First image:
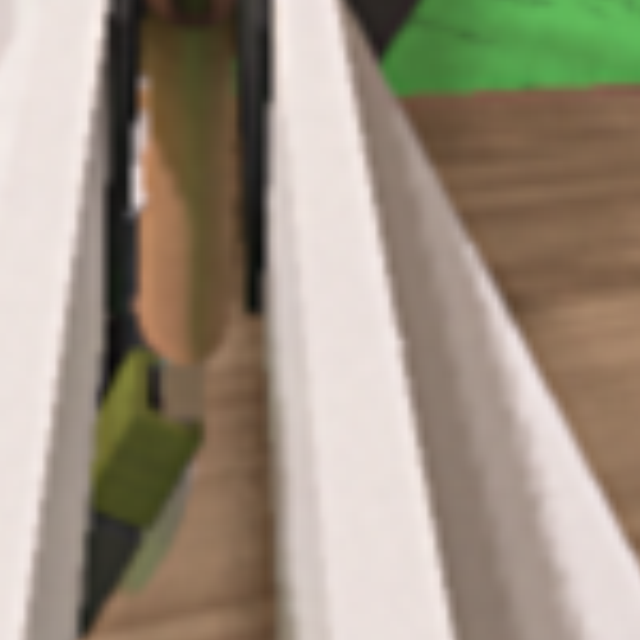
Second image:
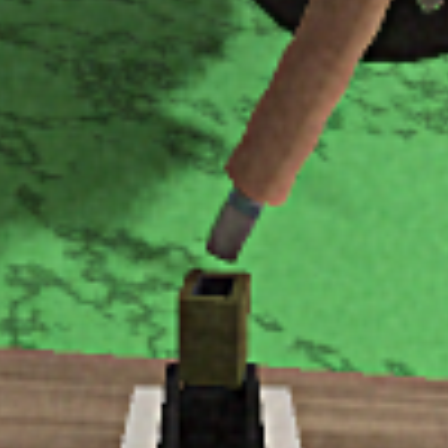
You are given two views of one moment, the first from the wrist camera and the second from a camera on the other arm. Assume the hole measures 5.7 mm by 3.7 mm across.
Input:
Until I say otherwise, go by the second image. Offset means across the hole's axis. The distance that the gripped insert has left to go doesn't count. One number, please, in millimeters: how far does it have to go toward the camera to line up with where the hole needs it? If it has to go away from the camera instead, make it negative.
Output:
+4 mm
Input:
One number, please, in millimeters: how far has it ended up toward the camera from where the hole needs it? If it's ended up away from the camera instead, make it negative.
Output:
-4 mm
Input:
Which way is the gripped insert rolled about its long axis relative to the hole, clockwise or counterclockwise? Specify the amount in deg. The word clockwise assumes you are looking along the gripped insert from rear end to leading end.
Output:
Can't tell exactly from this view: probably between 17° clockwise and 18° counterclockwise. I'd look again from closer, or from another side.
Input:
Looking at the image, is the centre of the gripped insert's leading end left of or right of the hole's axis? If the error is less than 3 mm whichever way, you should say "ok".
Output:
ok
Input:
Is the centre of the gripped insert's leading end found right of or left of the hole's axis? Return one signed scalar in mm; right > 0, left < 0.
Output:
+1
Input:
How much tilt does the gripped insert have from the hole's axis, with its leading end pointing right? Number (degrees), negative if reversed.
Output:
-26
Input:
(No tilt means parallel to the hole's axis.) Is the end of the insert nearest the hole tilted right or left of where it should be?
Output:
left
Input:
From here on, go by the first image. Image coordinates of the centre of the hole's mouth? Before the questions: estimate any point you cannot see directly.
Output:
(169, 393)
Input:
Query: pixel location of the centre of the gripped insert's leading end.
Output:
(182, 398)
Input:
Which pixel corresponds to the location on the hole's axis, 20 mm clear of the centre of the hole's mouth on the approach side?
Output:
(277, 207)
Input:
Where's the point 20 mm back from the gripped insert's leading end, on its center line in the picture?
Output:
(186, 189)
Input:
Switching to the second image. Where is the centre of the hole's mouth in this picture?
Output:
(214, 285)
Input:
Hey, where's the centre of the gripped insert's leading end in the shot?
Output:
(219, 250)
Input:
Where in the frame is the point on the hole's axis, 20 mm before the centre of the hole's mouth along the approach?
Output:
(214, 100)
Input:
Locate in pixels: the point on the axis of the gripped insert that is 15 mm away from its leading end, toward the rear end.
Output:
(283, 129)
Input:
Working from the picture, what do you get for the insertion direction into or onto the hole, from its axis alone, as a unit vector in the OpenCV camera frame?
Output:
[0.00, 0.92, 0.39]
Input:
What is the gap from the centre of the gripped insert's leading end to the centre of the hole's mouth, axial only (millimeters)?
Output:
3
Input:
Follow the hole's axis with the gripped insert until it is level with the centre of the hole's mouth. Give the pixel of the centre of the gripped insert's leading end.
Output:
(219, 272)
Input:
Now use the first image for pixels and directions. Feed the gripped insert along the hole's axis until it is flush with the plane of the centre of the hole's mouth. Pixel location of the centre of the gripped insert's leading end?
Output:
(167, 422)
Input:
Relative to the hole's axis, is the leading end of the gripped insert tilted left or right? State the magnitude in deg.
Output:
24° right
